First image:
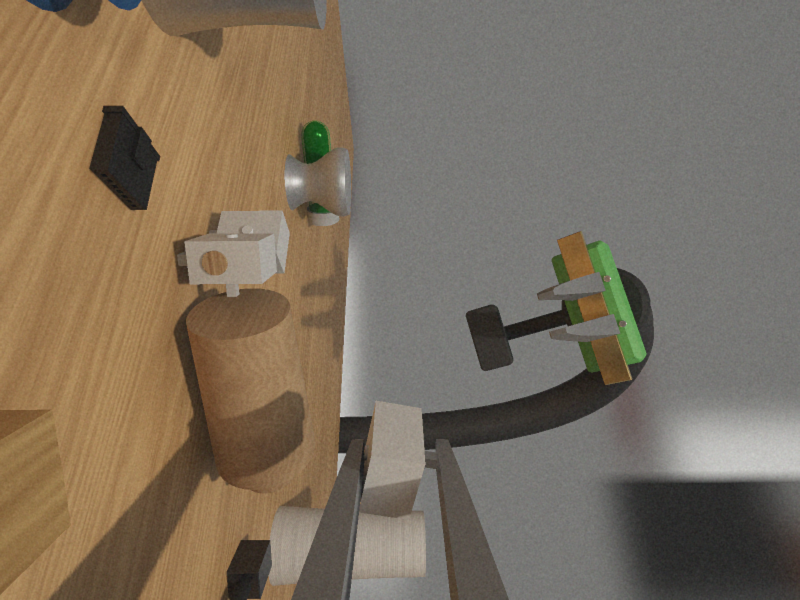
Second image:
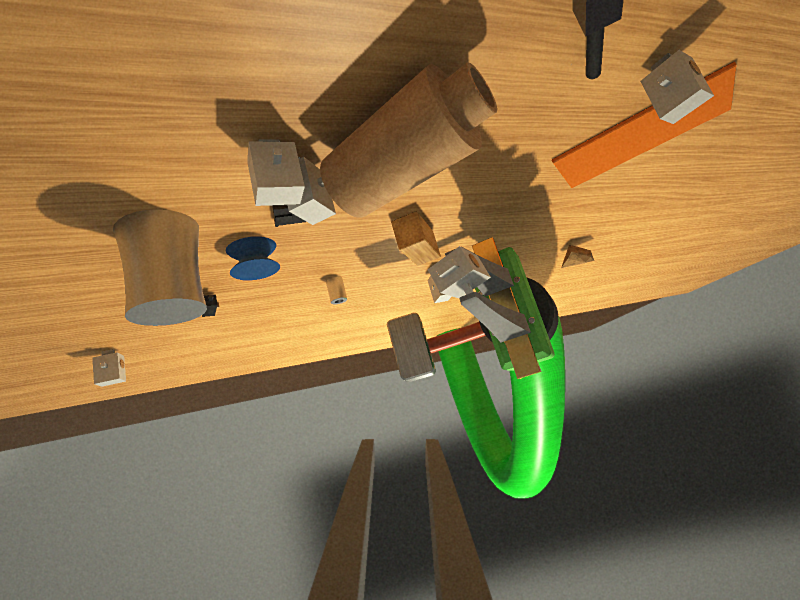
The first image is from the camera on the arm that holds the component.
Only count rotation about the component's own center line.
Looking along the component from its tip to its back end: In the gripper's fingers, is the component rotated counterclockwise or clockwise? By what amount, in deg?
12° counterclockwise

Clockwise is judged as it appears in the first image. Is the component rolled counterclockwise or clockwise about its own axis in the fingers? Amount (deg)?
12° clockwise

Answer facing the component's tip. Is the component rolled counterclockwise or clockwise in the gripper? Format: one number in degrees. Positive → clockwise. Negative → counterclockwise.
-12

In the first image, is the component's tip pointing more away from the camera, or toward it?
away
